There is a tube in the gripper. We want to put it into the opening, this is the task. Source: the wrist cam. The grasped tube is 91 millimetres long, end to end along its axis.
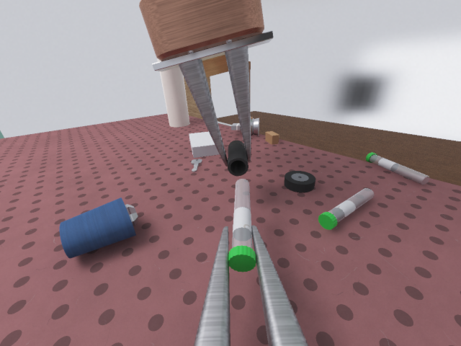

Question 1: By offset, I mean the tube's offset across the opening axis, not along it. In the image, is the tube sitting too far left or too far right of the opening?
Right

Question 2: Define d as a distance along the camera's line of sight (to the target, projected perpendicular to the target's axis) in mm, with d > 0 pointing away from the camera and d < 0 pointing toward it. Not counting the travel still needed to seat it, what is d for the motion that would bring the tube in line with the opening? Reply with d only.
-7.3

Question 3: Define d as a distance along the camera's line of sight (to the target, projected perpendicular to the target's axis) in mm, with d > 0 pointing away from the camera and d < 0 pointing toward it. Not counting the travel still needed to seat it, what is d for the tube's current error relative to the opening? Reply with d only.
7.3

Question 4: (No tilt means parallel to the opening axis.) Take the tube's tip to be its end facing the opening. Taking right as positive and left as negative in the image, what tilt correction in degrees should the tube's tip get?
-3°

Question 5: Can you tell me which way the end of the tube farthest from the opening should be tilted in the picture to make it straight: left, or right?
Right
